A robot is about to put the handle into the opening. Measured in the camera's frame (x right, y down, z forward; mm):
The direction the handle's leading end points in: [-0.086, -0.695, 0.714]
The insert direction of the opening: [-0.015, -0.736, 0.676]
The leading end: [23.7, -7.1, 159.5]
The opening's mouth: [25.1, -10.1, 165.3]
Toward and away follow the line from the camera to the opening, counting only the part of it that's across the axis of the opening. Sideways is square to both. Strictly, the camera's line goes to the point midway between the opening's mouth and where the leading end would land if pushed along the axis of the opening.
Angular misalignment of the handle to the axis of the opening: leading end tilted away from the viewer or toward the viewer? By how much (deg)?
Away, 2 deg

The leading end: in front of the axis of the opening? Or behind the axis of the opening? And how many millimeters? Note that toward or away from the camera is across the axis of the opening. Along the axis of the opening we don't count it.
In front, 2.5 mm

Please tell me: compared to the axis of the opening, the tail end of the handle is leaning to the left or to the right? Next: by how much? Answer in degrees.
Right, 5 deg

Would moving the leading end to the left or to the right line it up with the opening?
Right
